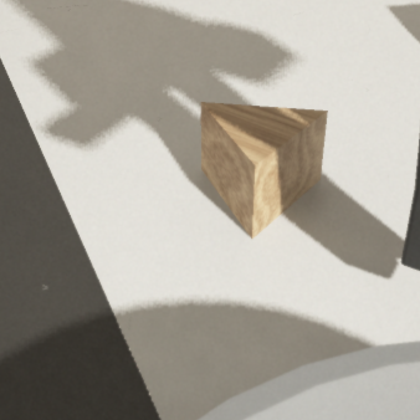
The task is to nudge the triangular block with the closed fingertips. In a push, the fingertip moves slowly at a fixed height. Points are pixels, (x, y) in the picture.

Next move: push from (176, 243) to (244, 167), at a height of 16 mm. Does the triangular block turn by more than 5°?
Yes.
